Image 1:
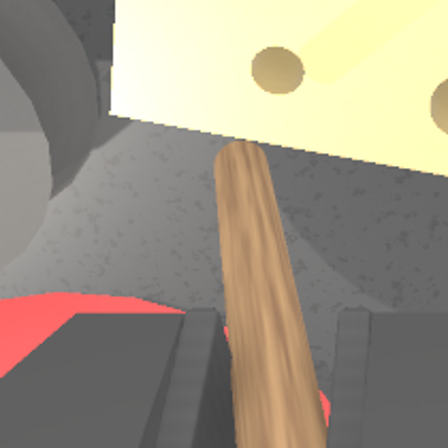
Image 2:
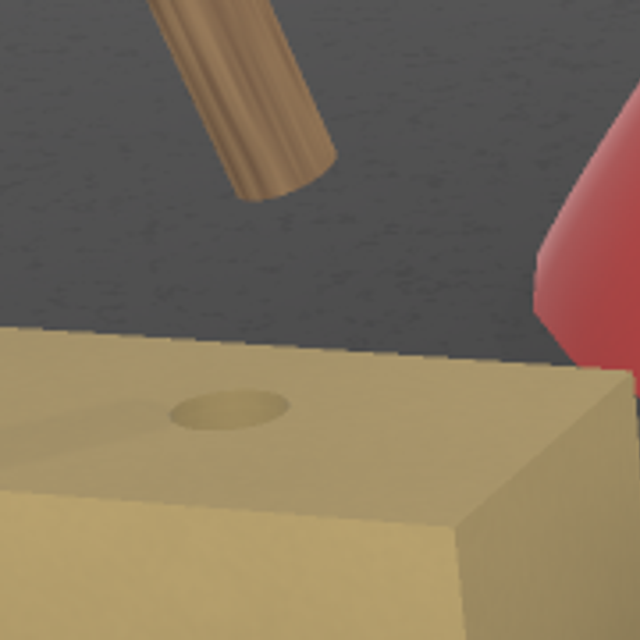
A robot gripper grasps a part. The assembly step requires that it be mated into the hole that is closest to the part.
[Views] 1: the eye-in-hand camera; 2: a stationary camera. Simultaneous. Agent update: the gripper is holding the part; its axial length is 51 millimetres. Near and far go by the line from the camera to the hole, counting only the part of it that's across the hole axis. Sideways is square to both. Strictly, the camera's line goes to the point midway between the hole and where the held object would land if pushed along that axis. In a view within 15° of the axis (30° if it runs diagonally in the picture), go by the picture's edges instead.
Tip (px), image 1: (240, 165)
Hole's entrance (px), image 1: (277, 70)
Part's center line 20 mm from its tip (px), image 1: (253, 248)
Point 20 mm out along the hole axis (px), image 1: (245, 160)
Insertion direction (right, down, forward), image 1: [0.01, -0.48, 0.88]
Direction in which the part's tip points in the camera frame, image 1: [-0.25, -0.32, 0.91]
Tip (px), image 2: (286, 173)
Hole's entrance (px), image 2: (229, 410)
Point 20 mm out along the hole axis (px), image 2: (181, 34)
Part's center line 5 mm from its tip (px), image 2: (247, 88)
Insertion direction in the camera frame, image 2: [0.04, 0.88, 0.47]
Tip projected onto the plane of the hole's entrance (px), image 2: (310, 370)
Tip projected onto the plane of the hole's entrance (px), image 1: (258, 117)
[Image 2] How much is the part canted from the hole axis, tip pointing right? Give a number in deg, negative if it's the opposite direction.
16.8
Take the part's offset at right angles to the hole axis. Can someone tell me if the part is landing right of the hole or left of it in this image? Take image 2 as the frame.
It's landing right of it.
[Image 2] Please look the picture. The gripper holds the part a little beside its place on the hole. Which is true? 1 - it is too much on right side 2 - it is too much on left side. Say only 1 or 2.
1
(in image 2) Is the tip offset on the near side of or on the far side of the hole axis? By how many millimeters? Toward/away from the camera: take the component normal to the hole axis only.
Far side, 5.1 mm
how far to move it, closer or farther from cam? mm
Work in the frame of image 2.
closer, 5.1 mm
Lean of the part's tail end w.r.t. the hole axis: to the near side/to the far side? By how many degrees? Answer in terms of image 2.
Near side, 4.5°
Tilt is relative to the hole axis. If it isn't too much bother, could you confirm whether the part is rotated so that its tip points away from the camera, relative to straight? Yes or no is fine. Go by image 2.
Yes
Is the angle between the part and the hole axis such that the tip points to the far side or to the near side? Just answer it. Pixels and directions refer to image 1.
Far side
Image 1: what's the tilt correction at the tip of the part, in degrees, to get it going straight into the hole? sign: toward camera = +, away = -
+14.1°
